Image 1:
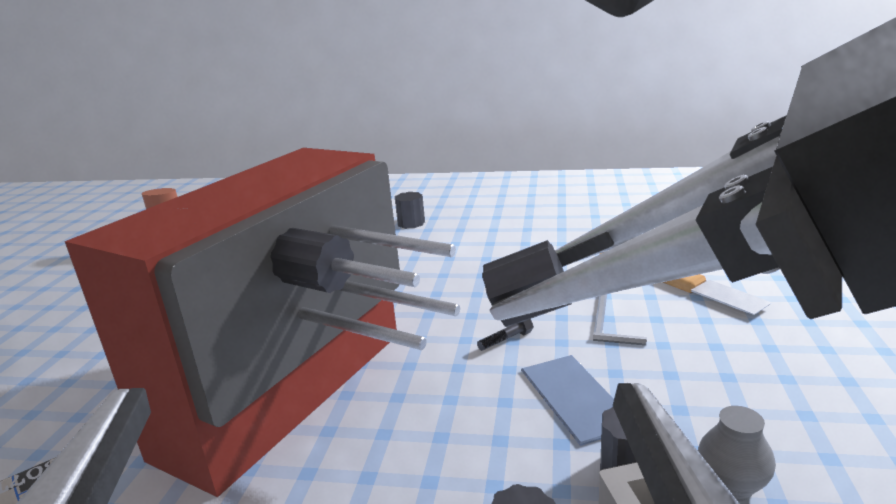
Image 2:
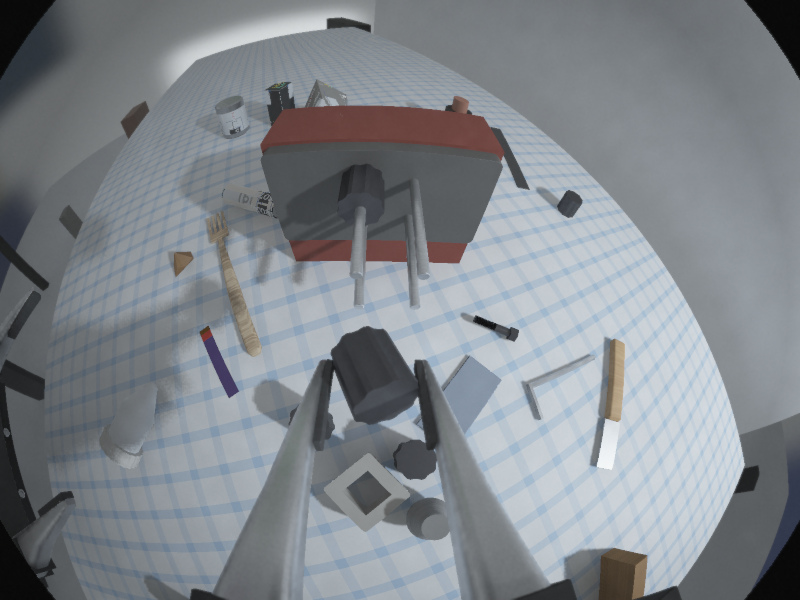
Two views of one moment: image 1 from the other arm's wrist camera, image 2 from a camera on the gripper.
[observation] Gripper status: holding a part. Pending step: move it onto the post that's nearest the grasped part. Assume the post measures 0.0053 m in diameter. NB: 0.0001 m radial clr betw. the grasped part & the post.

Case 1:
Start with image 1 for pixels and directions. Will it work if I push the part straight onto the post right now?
No. Swing the part's tail end 31° down in the image and 8° towards the camera, pivoting on its leading end. Shift the part 3.1 mm towards the camera. Then guide it straight on.
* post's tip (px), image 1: x=416, y=280
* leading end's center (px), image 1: x=495, y=295
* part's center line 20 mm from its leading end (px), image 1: x=549, y=275
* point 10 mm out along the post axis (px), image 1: x=440, y=285
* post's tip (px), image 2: x=356, y=275
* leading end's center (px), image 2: x=361, y=350
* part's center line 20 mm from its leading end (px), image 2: x=383, y=393
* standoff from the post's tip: 30.6 mm
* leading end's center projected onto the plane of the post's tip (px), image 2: x=362, y=277
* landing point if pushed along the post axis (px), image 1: x=420, y=280
